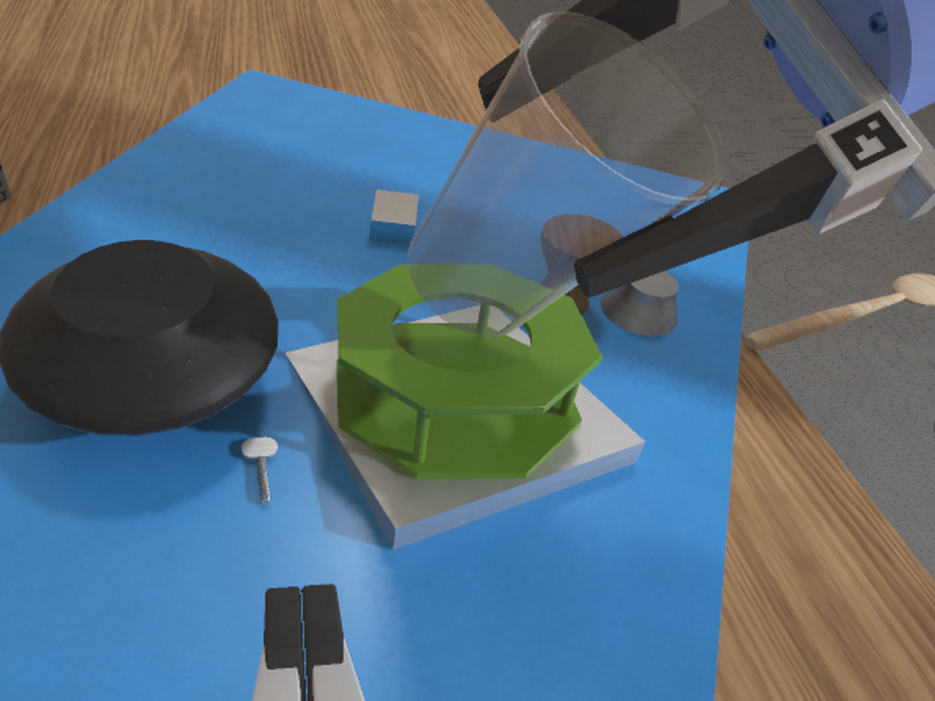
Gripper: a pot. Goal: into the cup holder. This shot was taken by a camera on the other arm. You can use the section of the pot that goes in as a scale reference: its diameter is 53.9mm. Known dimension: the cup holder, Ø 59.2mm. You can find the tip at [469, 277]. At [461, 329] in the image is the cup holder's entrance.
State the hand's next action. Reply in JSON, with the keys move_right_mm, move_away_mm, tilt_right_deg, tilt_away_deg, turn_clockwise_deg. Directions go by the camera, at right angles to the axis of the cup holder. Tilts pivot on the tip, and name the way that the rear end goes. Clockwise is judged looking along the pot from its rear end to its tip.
{"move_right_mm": -0.2, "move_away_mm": 6.2, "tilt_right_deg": -25, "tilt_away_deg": 16, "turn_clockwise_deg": 0}
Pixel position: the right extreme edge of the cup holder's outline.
[531, 338]
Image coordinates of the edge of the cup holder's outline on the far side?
[466, 293]
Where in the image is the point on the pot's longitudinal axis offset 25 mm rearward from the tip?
[505, 237]
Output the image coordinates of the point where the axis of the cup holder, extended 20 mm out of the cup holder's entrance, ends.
[467, 288]
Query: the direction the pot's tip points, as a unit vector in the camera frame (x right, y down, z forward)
[-0.37, 0.43, 0.82]
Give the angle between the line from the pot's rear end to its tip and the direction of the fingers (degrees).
44
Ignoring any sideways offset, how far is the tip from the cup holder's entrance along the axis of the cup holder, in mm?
28.3 mm
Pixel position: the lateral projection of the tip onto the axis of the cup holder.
[470, 270]
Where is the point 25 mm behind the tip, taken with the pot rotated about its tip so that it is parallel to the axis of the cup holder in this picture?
[478, 218]
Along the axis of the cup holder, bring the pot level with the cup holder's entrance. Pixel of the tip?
[460, 337]
